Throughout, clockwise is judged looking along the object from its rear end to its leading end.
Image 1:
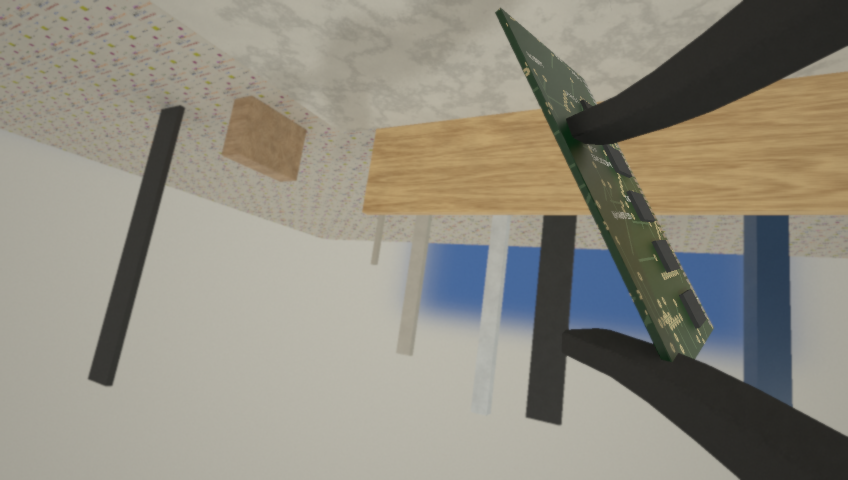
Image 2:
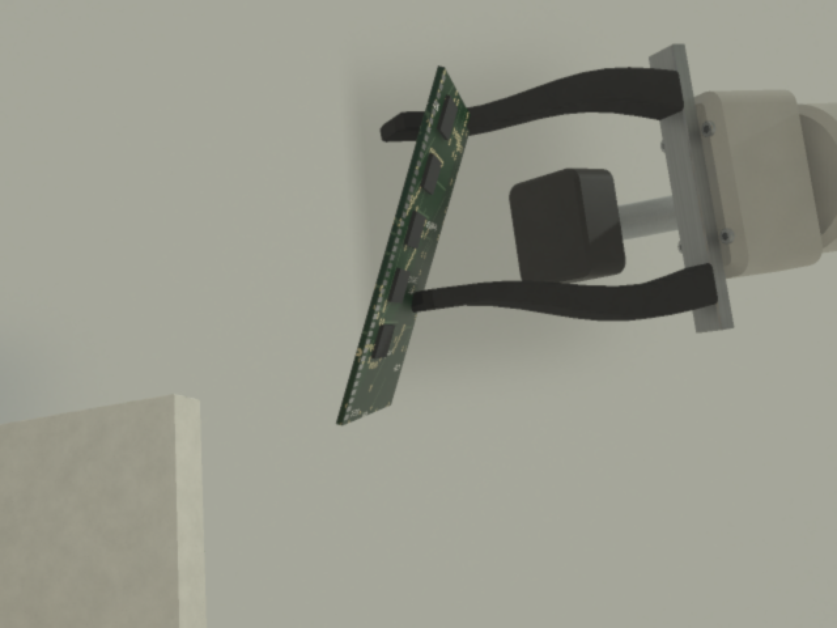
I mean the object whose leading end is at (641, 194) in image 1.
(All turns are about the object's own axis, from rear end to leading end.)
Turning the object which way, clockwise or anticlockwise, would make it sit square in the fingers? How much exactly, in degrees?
26 degrees clockwise

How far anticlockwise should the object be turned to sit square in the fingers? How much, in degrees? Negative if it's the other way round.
-26
